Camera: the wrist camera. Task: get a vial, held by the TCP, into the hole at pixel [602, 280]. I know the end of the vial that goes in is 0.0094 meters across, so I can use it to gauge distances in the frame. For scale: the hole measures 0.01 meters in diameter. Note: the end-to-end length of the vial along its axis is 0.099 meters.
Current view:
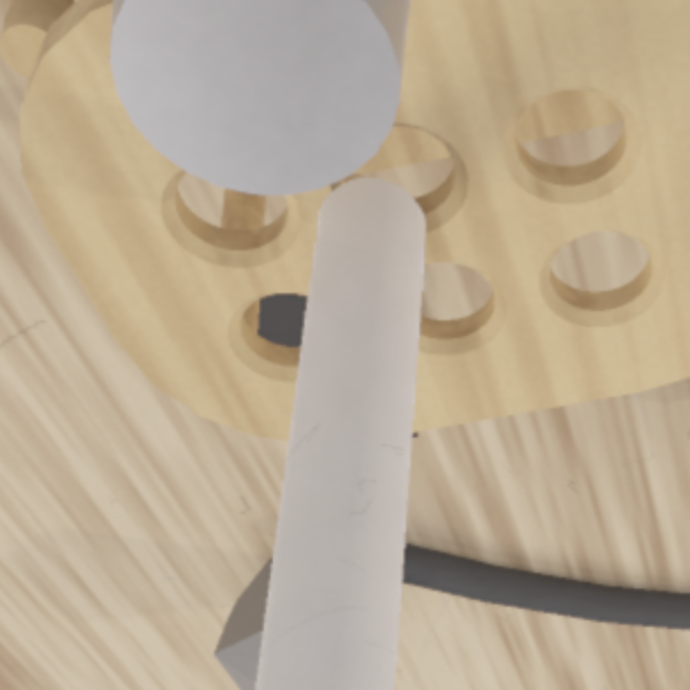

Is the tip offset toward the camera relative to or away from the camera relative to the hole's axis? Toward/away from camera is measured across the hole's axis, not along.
Toward
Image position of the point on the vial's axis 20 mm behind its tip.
(357, 380)
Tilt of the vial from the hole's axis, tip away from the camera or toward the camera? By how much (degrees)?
1° away
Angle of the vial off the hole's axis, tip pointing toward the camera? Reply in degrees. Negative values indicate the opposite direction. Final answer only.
-1
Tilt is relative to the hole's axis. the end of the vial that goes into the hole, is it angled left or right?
right
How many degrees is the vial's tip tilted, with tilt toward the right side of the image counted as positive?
3°
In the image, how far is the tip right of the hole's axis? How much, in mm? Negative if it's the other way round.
-20.7
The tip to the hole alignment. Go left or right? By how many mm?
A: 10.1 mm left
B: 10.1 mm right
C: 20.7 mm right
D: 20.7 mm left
C
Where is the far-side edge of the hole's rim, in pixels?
(601, 318)
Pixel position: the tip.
(373, 218)
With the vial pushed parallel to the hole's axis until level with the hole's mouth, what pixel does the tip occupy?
(373, 194)
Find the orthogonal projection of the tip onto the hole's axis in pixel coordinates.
(604, 303)
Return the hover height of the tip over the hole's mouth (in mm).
3.1
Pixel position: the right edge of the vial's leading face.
(421, 217)
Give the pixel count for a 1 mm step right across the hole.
10.3
